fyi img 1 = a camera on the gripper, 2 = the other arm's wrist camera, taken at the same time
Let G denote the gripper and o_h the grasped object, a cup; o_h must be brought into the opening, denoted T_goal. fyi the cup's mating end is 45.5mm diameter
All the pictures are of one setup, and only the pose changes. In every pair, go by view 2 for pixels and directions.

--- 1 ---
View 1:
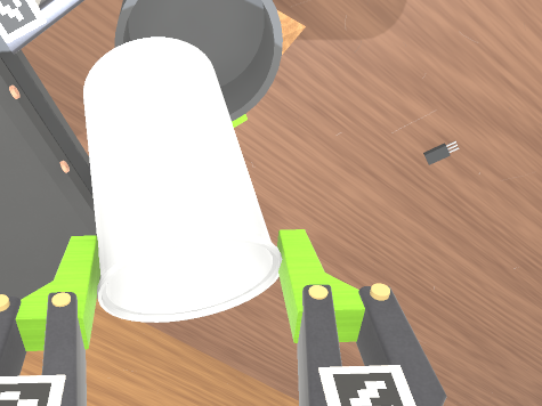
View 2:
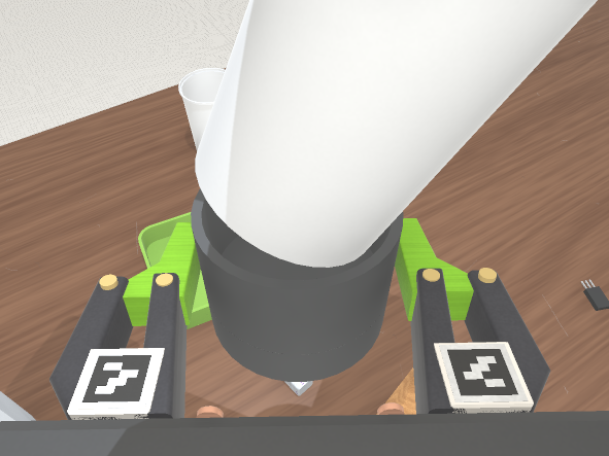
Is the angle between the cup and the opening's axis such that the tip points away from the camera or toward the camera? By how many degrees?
0 degrees

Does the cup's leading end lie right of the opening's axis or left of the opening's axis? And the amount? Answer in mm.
1.7 mm left

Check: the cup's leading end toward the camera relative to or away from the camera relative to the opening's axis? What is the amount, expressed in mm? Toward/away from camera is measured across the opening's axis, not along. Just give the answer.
18.0 mm toward

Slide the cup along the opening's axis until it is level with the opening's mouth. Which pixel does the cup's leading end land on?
[291, 252]

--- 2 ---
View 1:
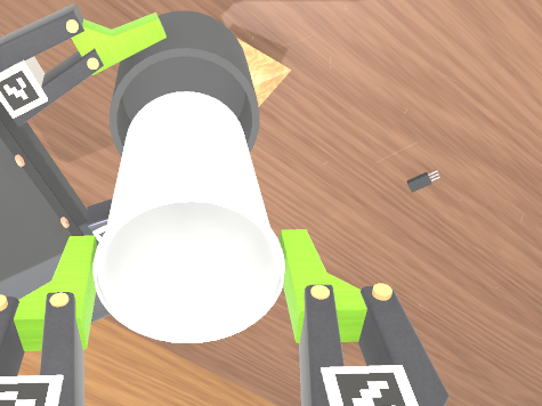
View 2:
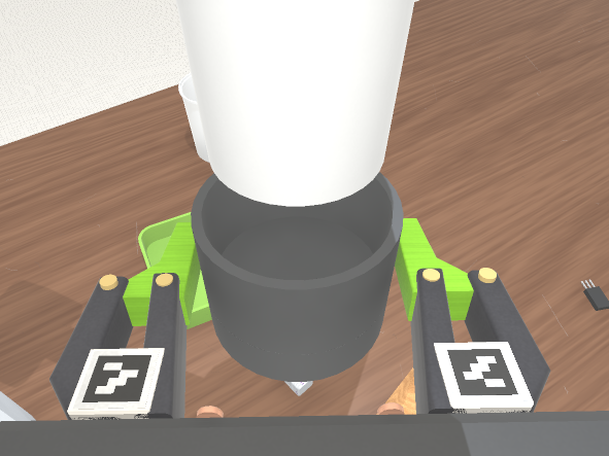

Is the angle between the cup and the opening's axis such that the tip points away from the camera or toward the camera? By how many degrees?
0 degrees

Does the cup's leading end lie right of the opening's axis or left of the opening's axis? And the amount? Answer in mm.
0.0 mm

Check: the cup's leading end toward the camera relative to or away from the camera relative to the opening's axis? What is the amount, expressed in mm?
0.0 mm

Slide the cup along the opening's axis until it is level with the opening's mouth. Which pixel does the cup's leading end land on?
[296, 207]
